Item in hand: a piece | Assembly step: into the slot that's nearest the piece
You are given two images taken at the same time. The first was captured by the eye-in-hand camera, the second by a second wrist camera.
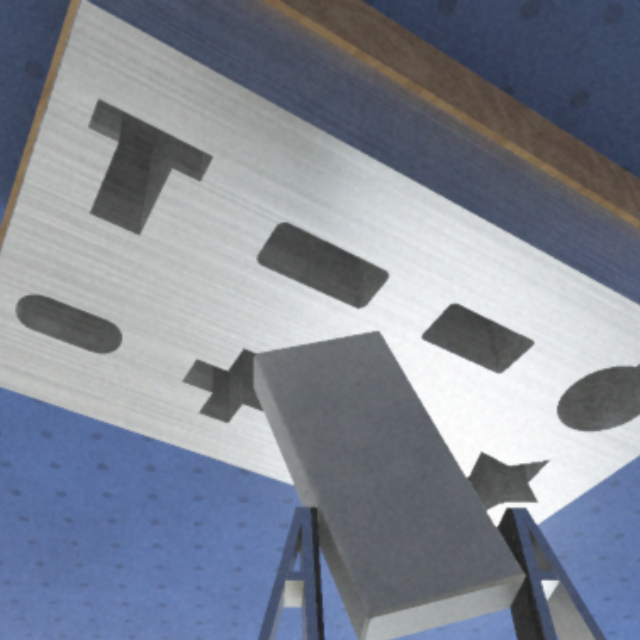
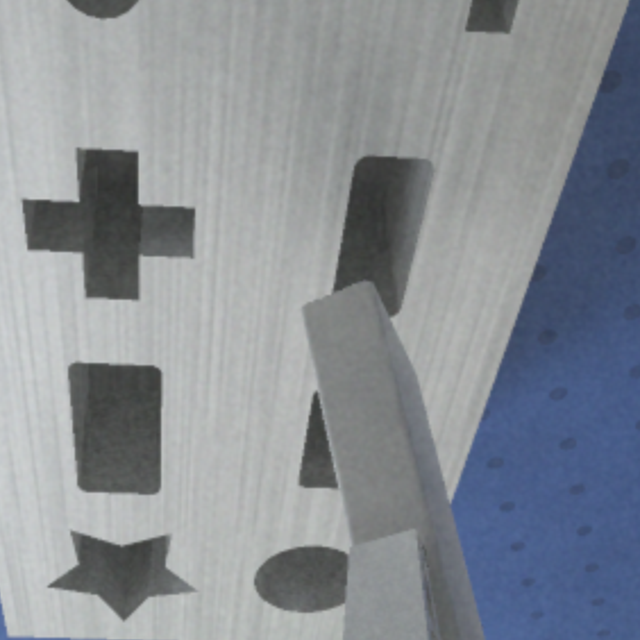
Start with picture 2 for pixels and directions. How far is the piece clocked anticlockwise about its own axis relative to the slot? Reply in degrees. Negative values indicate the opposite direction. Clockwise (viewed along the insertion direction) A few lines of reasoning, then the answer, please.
Across its tip, its midline runs from (332, 352) to (391, 330)
Matched to the slot, that would run from (331, 344) to (391, 339)
So it's rolled about 28° anticlockwise
Answer: 28
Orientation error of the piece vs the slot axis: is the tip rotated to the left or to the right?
Left
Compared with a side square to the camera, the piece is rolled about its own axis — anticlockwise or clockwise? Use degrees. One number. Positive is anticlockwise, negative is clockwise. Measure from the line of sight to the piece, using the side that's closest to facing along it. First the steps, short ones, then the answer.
Across its tip, its midline runs from (332, 352) to (391, 330)
Square to the camera, that would run from (330, 350) to (392, 333)
So it's rolled about 9° anticlockwise
Answer: 9
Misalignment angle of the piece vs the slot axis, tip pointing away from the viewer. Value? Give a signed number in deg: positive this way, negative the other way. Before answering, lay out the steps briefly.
Tip at (361, 341)
20 mm back along its center line: (389, 457)
If it were straight, that would be at (372, 437)
The difference has a component of 26.3 px away from the viewer
At about 4.99 px/mm, that's 26.3 / 4.99 = 5.3 mm
Its tail end leans asin(5.3 / 20) = 15° that way, so its tip points toward the viewer
Answer: -15
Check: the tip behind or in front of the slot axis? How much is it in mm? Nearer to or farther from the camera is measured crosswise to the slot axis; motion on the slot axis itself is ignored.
1.7 mm in front
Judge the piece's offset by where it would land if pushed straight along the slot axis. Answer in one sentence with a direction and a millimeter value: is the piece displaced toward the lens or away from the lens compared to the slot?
It is displaced 1.7 mm toward the lens.
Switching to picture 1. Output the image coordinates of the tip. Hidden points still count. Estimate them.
(316, 358)
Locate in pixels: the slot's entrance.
(323, 267)
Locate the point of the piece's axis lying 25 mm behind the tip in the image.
(357, 442)
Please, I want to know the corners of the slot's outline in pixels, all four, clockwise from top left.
(280, 218), (393, 273), (362, 311), (253, 261)
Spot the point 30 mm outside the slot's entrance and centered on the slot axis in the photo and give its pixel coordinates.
(331, 359)
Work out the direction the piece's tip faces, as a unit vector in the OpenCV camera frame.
[-0.28, -0.76, 0.58]
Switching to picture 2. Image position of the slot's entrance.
(379, 242)
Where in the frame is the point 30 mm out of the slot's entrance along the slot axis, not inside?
(397, 366)
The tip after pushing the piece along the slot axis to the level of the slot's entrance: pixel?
(349, 239)
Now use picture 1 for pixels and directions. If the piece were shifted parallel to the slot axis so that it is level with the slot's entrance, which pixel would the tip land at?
(311, 282)
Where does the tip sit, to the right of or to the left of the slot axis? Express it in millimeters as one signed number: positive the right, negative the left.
-3.2
